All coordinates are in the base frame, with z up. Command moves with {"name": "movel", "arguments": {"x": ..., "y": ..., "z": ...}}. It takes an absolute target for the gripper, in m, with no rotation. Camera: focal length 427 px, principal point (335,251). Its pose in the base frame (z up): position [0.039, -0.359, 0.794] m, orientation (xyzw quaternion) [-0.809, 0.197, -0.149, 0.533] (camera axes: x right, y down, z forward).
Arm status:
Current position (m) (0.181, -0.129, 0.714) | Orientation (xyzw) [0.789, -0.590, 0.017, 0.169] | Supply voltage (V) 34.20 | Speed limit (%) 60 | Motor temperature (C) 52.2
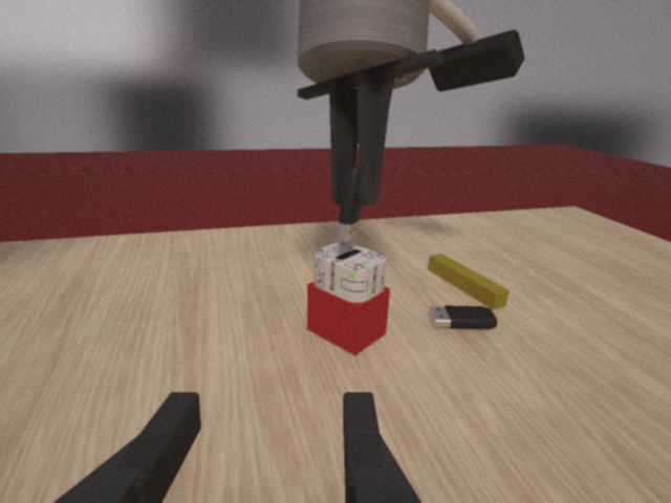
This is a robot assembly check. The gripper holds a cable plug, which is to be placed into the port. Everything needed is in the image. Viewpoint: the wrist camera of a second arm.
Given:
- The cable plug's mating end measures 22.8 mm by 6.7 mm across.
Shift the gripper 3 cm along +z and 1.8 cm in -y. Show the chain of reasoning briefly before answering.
Now at (0.181, -0.129, 0.714)
Move by (0.000, -0.018, 0.030)
x: 0.181 + 0.000 = 0.181
y: -0.129 - 0.018 = -0.147
z: 0.714 + 0.030 = 0.744
=> {"name": "movel", "arguments": {"x": 0.181, "y": -0.147, "z": 0.744}}
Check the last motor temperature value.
52.2 C
